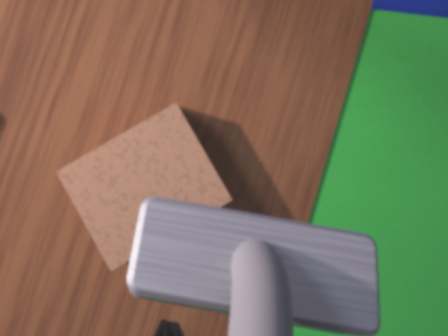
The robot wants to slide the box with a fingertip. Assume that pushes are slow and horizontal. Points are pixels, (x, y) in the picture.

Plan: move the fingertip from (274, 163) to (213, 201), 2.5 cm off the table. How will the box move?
It slides, and turns clockwise by about 10° (seen from above).

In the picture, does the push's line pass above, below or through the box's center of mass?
Below it

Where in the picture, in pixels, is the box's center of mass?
(145, 183)
